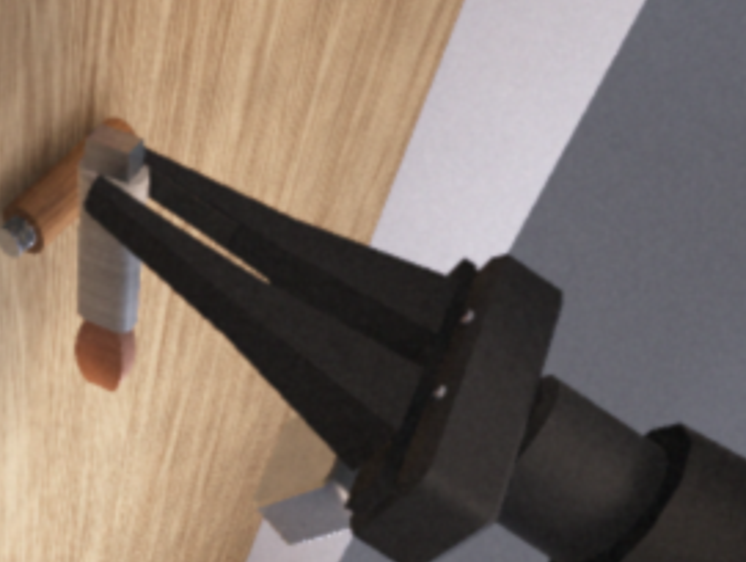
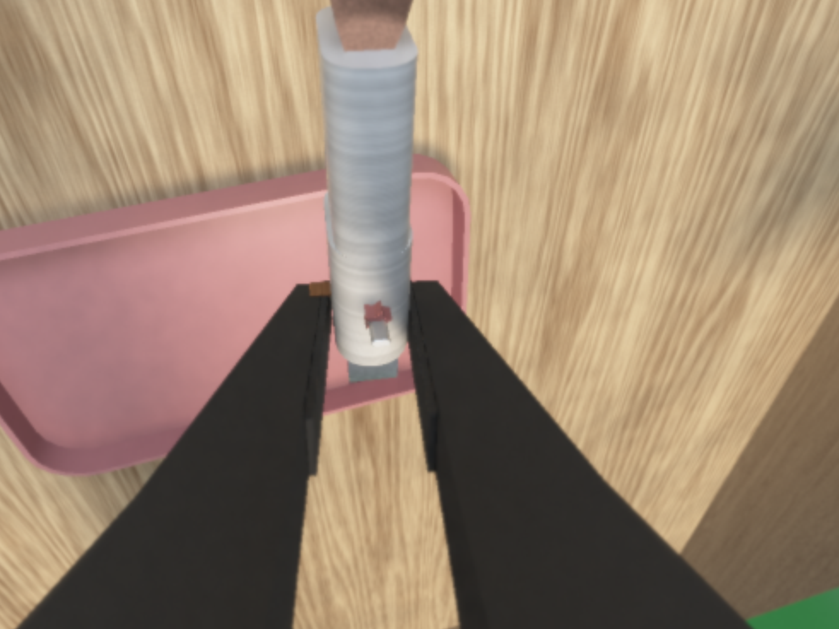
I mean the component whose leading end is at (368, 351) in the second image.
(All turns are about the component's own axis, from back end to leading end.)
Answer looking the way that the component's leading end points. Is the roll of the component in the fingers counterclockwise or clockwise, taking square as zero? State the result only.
Counterclockwise
